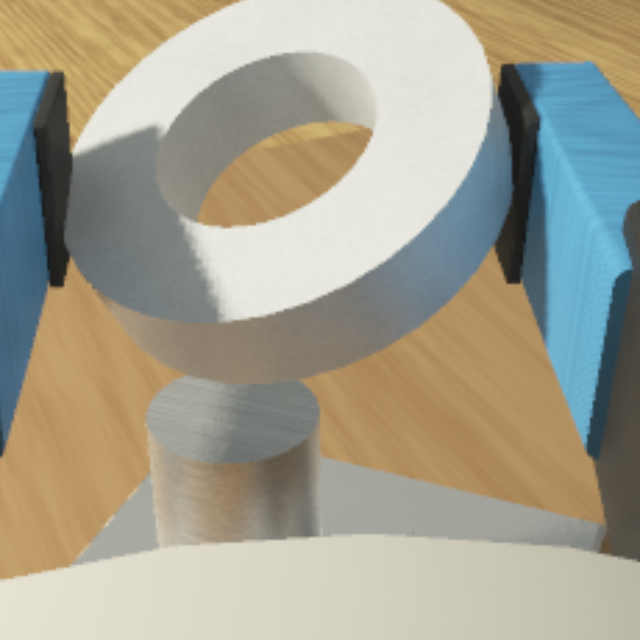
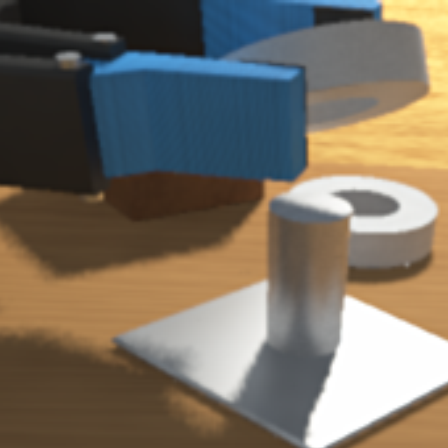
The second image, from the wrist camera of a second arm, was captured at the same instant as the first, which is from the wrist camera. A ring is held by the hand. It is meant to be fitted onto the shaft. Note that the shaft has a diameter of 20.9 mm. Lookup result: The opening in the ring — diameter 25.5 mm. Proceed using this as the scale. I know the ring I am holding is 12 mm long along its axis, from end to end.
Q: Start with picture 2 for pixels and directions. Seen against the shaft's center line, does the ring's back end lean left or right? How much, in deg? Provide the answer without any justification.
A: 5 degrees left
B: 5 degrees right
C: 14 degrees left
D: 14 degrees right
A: C
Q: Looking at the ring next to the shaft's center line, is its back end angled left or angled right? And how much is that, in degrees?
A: 14 degrees left
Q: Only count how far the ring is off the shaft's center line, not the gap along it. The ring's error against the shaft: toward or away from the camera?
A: Toward
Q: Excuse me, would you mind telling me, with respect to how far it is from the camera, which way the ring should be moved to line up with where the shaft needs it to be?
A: Farther from the camera
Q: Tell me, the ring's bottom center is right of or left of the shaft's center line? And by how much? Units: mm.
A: 2.3 mm right
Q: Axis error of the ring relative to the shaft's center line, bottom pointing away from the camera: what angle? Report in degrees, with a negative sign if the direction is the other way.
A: -25
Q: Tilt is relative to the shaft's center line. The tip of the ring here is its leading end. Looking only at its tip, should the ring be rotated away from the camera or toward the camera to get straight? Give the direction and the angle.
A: Away from the camera, 25°
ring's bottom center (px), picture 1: (298, 203)
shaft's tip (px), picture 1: (232, 411)
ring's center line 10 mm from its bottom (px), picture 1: (268, 145)
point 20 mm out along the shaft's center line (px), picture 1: (224, 264)
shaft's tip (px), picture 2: (310, 207)
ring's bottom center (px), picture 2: (324, 112)
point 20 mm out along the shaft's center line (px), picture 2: (313, 121)
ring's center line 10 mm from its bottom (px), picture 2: (315, 64)
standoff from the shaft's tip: 24.8 mm
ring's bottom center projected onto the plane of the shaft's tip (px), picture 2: (318, 222)
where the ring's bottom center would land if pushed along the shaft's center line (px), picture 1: (303, 386)
